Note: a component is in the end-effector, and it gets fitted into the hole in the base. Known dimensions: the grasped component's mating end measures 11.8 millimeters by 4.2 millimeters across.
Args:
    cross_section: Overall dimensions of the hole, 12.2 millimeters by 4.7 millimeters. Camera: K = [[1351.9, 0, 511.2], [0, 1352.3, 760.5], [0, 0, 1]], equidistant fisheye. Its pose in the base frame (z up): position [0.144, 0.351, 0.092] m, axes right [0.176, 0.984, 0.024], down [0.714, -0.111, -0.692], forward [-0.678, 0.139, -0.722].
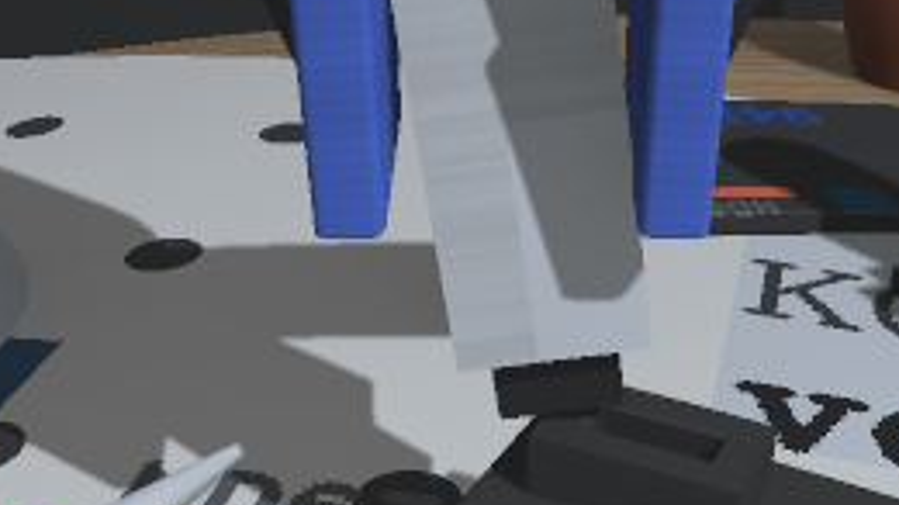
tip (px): x=561, y=402
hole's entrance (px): x=656, y=430
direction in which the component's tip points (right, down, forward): [0.14, 0.74, 0.66]
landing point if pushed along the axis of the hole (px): x=560, y=413

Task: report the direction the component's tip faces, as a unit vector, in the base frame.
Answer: [0.11, 0.15, -0.98]

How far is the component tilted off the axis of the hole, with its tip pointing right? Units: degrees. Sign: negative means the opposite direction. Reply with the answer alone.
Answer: 10

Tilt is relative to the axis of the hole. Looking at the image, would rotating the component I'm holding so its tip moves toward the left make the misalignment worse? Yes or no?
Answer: No

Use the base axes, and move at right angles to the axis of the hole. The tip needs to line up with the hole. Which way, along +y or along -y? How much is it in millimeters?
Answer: 8 mm +y

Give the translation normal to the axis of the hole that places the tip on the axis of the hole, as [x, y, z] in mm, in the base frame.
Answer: [4.0, 8.3, 0.0]

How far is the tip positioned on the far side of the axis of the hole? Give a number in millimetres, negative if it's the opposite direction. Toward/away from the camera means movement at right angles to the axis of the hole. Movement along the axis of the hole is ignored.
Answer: 2

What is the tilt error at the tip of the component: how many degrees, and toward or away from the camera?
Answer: 4° toward the camera

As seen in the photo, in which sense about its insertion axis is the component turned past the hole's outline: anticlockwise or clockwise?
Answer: anticlockwise

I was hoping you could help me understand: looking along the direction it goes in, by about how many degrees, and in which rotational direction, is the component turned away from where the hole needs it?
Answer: 26° counterclockwise

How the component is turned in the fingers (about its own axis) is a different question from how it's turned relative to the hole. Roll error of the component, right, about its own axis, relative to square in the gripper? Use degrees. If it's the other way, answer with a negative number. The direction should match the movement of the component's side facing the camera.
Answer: 1

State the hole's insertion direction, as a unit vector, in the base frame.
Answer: [0.00, 0.00, -1.00]
